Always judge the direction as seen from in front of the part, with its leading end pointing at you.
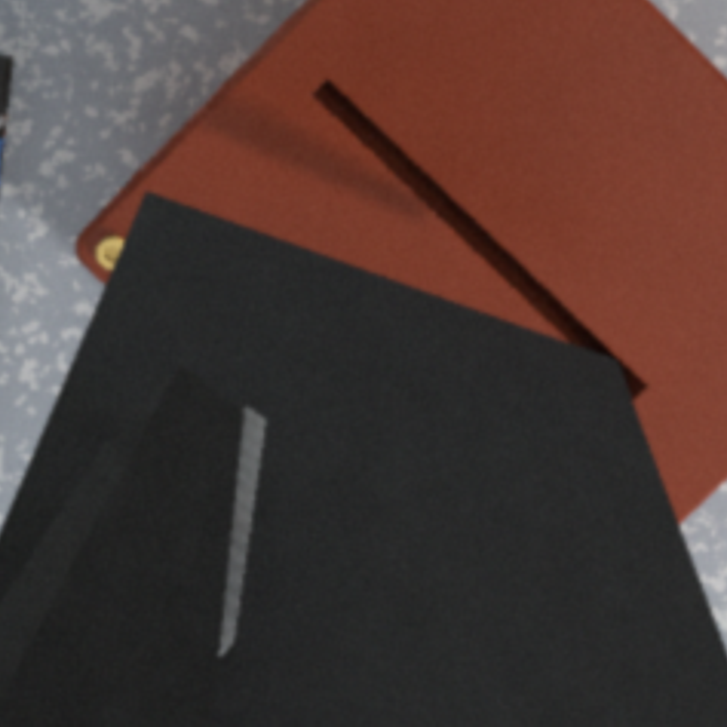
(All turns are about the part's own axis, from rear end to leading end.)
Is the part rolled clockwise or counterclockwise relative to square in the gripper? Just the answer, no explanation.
Clockwise
